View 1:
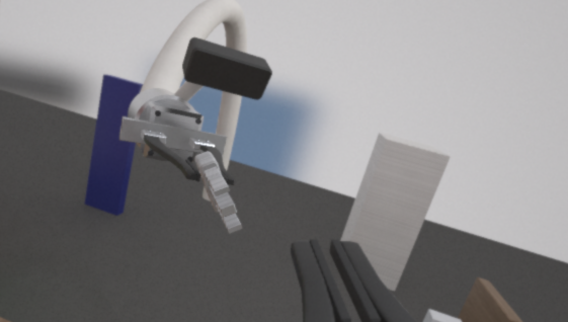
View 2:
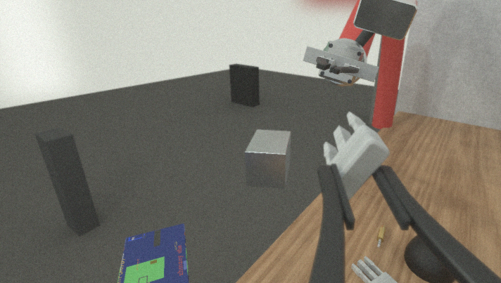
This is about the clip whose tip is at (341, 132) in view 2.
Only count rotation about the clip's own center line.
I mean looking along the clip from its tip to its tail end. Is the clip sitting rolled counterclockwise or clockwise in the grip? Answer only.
counterclockwise

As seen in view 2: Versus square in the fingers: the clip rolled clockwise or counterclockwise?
clockwise

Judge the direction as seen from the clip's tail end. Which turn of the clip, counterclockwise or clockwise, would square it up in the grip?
counterclockwise
